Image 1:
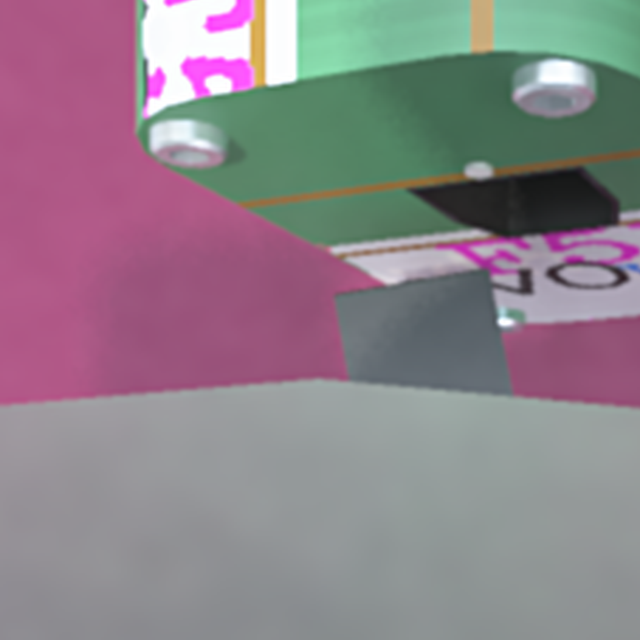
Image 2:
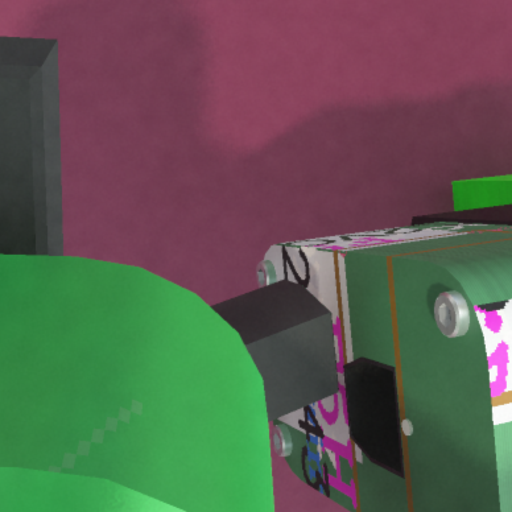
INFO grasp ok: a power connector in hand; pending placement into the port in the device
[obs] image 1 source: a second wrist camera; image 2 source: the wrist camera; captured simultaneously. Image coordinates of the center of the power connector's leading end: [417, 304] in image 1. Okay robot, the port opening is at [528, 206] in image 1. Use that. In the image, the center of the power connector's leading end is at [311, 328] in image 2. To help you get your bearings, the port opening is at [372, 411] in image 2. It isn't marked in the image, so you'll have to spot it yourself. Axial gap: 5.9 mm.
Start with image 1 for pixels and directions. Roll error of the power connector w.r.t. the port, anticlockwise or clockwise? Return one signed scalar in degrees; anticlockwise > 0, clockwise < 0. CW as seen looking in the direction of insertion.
-22
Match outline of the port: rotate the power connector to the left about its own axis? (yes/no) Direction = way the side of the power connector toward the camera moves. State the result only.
yes
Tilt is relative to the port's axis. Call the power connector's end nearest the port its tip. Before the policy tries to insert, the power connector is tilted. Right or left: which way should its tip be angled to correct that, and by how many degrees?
Right, 10 degrees
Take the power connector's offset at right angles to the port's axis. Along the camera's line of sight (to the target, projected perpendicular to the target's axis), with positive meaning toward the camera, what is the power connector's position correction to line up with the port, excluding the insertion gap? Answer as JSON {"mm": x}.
{"mm": 8.4}
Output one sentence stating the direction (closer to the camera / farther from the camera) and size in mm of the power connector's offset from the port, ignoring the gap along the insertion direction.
The power connector is 8.4 mm farther from the camera.
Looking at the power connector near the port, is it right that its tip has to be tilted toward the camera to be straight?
Yes
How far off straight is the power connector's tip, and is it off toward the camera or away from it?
4°, away from the camera
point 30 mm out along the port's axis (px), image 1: [528, 582]
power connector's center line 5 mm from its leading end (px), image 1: [428, 361]
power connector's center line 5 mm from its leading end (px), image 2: [278, 341]
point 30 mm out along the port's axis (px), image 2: [153, 459]
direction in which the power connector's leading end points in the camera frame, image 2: [0.87, -0.30, 0.39]
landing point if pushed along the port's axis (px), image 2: [350, 321]
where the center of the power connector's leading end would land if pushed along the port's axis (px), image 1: [417, 235]
